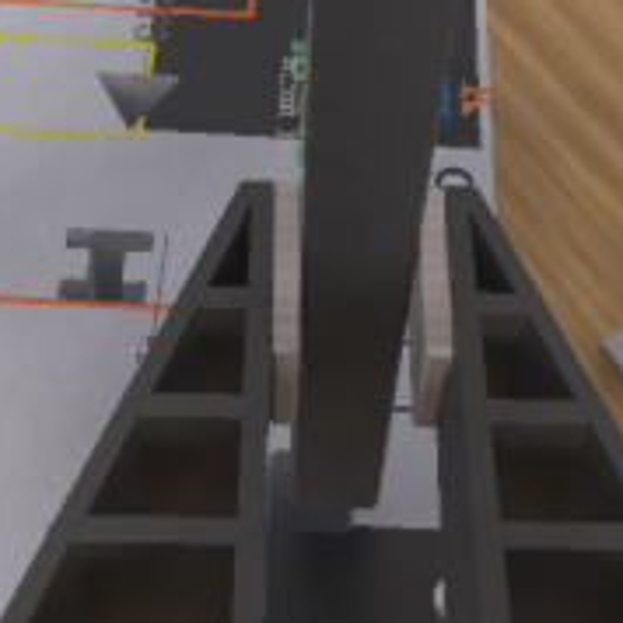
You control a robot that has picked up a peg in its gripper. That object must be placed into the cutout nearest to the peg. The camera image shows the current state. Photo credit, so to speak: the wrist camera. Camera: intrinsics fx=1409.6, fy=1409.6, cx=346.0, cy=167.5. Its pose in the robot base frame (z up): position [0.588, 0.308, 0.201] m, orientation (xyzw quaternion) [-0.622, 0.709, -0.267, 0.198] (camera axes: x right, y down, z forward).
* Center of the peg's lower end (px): [334, 467]
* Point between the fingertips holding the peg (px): [355, 226]
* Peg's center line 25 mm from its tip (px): [345, 351]
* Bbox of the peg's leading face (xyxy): [289, 427, 379, 509]
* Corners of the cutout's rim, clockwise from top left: [269, 448], [356, 452], [353, 534], [263, 529]
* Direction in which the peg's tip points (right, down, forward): [-0.05, 0.62, 0.78]
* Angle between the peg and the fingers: 90 degrees
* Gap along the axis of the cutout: 7.5 mm
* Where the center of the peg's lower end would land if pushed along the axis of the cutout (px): [331, 497]
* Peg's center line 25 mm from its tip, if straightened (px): [345, 351]

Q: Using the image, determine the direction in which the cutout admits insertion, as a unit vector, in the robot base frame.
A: [0.00, 0.00, -1.00]

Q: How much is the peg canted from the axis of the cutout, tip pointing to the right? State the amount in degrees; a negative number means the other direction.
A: 0

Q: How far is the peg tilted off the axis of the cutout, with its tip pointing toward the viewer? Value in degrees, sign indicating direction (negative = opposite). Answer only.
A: 0

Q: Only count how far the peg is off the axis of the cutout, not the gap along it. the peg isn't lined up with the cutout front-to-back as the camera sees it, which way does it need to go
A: back, away from the camera

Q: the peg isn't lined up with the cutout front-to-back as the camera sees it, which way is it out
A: forward, toward the camera

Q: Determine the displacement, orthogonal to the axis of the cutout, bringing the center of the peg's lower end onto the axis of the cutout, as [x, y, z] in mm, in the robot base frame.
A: [1.2, 2.3, 0.0]

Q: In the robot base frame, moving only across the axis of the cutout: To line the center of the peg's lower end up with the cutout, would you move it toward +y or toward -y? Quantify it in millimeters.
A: 2.3 mm +y

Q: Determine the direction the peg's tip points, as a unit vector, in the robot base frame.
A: [0.00, 0.00, -1.00]
